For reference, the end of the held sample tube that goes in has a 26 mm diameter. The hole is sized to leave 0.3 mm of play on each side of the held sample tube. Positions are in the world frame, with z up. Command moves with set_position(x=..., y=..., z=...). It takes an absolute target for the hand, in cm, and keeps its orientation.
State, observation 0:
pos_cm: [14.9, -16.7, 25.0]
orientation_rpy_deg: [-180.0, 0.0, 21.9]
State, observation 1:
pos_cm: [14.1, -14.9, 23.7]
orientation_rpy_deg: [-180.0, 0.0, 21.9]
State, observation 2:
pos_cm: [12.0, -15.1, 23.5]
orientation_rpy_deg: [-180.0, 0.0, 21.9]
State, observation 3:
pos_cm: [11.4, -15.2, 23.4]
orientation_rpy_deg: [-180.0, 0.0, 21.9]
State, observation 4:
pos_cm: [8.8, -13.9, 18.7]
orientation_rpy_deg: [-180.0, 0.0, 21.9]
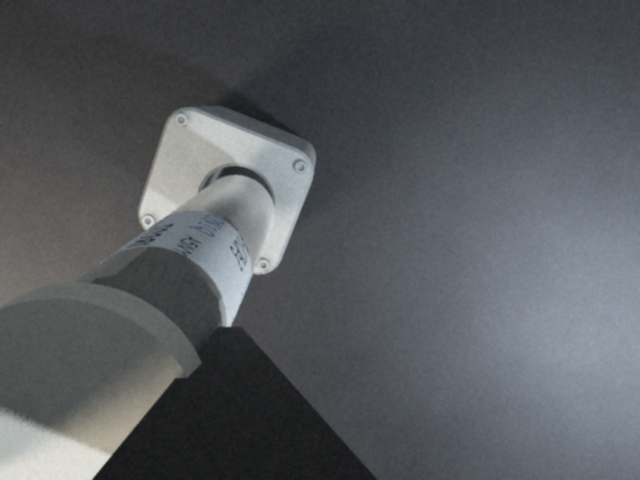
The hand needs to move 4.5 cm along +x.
set_position(x=13.3, y=-13.9, z=18.7)
